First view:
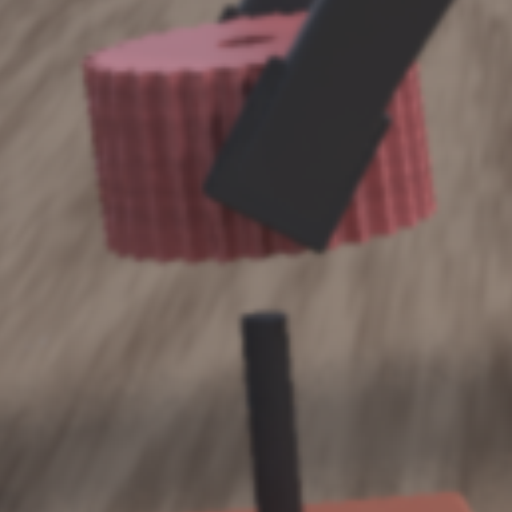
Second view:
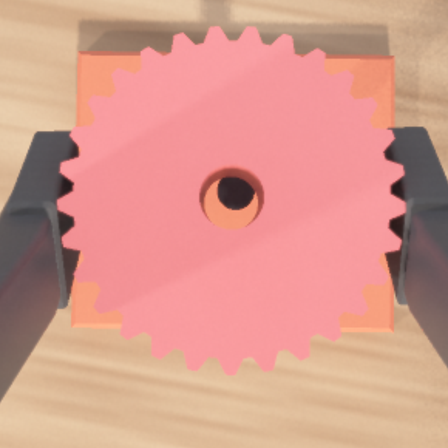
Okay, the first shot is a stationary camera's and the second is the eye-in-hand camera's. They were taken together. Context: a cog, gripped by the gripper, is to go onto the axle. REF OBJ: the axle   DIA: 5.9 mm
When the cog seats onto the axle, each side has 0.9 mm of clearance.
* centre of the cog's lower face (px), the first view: (270, 226)
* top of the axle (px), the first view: (263, 316)
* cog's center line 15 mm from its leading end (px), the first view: (254, 106)
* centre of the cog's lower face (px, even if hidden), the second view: (231, 203)
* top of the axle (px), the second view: (235, 191)
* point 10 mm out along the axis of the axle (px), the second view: (236, 191)
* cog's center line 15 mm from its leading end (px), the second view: (231, 199)
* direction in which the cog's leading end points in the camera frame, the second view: [0.00, 0.11, 0.99]
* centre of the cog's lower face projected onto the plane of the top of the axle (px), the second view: (231, 202)
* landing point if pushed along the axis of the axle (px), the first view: (277, 316)
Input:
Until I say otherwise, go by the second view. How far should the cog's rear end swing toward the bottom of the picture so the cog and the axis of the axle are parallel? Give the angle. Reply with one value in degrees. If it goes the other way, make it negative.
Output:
2.7
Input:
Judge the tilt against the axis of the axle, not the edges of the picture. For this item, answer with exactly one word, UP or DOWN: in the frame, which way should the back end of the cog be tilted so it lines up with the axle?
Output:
DOWN
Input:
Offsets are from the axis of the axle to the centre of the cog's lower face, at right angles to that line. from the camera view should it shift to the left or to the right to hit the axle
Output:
to the right
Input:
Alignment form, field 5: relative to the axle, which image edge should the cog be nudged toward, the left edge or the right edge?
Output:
Right edge
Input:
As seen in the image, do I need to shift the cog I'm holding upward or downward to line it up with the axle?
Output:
upward
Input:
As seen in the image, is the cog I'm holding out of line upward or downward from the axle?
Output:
downward
